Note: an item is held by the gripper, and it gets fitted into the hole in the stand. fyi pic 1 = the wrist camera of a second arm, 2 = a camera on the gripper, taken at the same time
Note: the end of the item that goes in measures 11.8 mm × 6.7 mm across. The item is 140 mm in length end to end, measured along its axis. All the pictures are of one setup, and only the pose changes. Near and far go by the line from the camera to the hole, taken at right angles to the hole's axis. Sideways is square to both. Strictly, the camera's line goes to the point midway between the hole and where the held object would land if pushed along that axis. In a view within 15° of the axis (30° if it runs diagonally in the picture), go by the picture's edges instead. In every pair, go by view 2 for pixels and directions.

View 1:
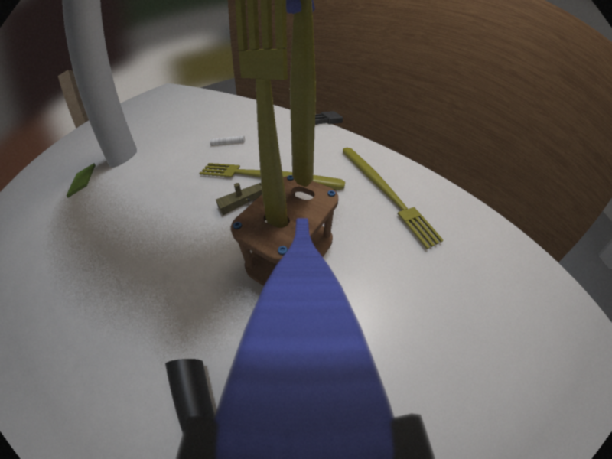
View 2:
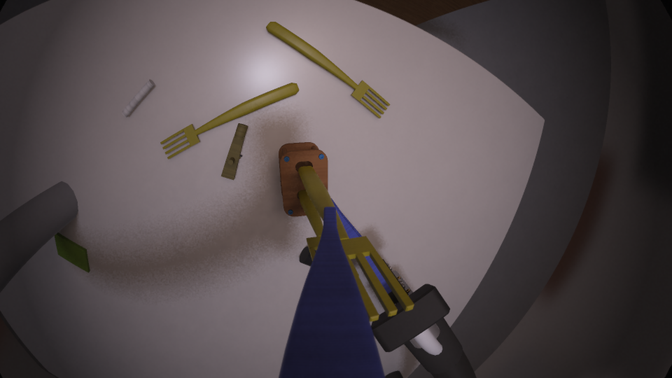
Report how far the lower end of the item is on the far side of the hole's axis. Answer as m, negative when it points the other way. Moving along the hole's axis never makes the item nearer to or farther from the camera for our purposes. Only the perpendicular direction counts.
0.0000

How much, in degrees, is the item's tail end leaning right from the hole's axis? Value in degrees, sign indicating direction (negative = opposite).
0

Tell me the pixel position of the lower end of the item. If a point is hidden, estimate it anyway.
x=305, y=169

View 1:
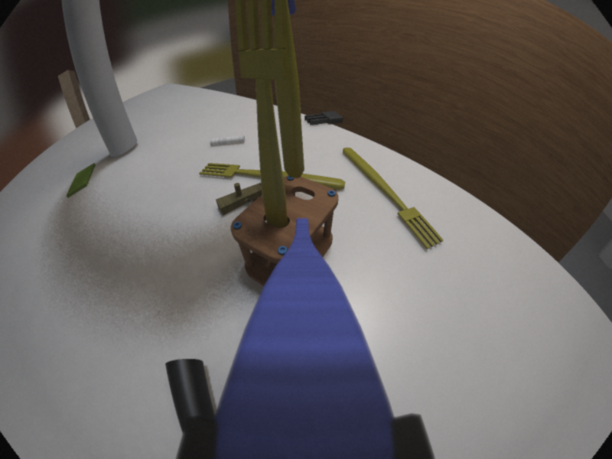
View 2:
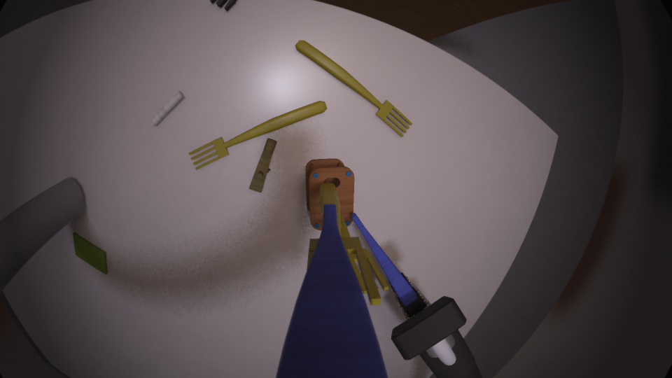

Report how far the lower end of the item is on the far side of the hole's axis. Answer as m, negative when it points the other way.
-0.0030

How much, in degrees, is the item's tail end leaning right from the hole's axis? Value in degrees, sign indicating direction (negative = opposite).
-4

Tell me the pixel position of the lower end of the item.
x=327, y=186

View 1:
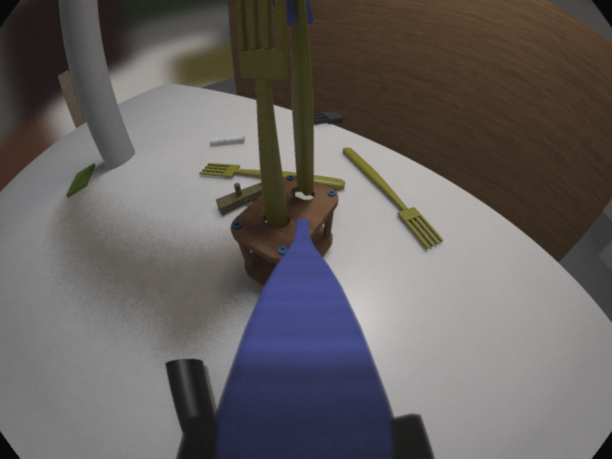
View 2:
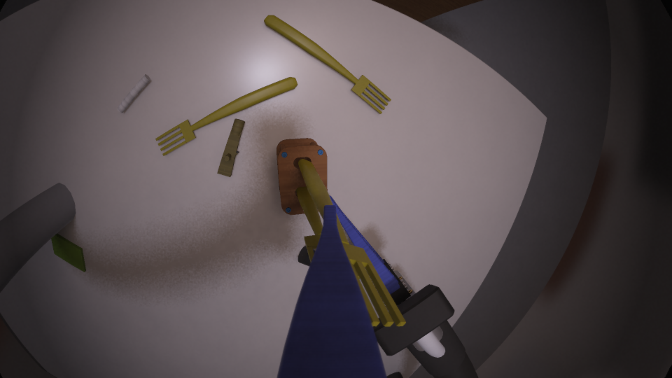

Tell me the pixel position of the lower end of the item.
x=304, y=162

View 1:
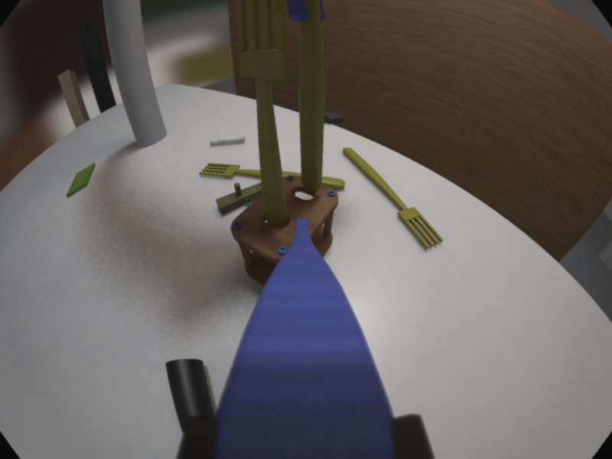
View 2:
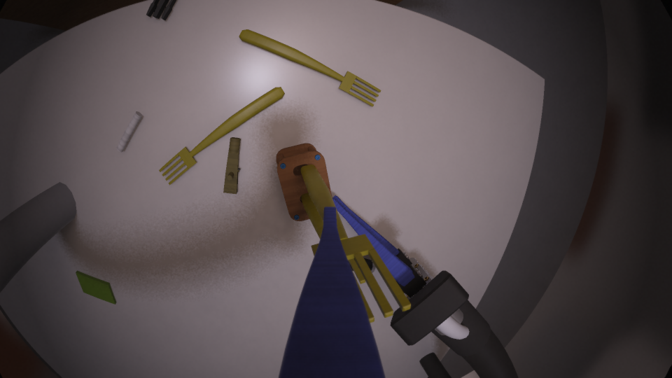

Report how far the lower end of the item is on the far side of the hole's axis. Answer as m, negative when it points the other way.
-0.0007

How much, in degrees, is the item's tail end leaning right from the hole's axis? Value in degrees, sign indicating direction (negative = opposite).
-1

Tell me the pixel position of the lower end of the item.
x=307, y=167

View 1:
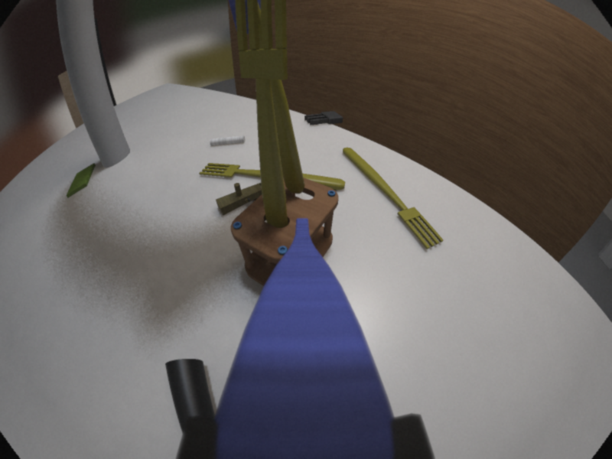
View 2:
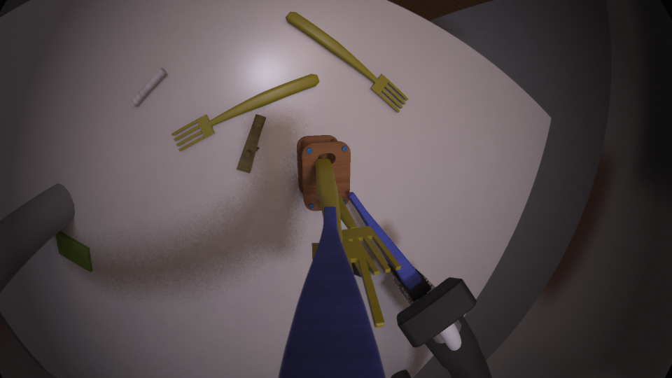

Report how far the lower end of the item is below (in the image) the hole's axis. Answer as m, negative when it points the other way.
0.0014

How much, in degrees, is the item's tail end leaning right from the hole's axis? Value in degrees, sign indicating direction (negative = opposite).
-9

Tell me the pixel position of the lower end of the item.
x=322, y=161
